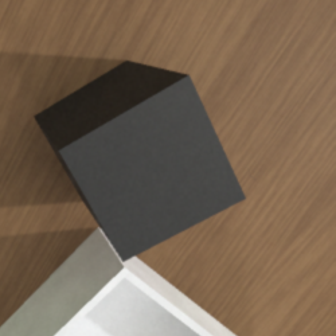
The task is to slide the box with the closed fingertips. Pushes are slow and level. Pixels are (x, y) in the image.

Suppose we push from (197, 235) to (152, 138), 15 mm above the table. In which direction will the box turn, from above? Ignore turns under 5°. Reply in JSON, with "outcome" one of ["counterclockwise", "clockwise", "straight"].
{"outcome": "counterclockwise"}
